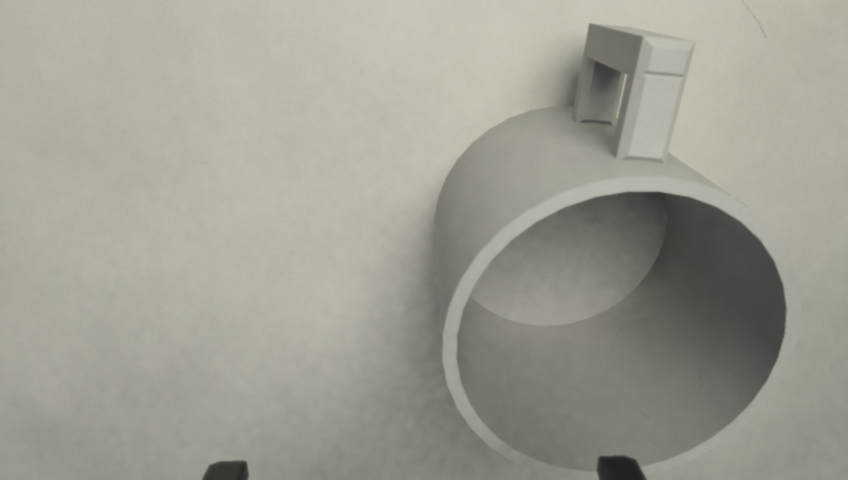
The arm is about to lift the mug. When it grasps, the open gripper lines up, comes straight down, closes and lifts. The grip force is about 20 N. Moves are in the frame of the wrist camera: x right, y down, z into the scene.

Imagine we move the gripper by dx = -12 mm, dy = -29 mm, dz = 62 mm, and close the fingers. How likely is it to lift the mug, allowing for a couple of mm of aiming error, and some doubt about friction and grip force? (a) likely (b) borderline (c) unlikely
a
